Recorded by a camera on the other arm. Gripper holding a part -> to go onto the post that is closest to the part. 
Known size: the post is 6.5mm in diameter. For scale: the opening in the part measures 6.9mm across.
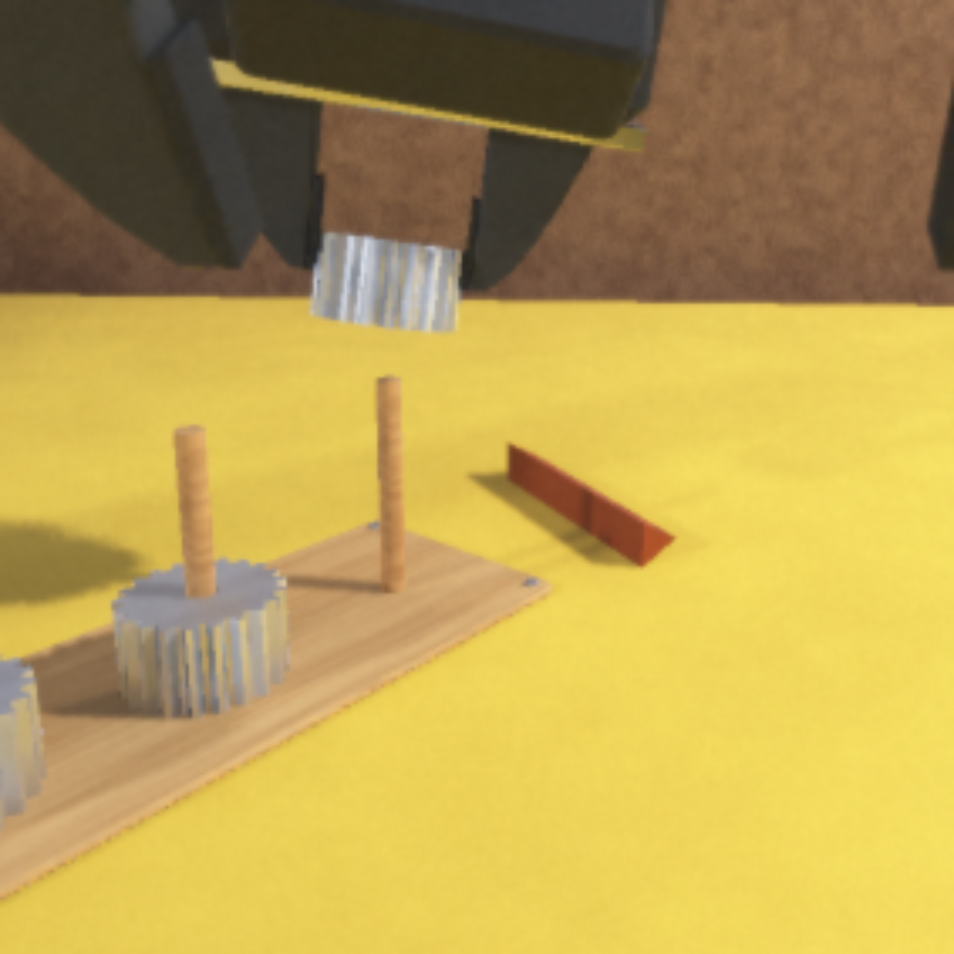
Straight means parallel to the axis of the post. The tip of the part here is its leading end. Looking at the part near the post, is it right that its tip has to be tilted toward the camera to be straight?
No
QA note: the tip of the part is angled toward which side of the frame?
Left
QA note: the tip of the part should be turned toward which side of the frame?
Right
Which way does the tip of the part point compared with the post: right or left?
Left
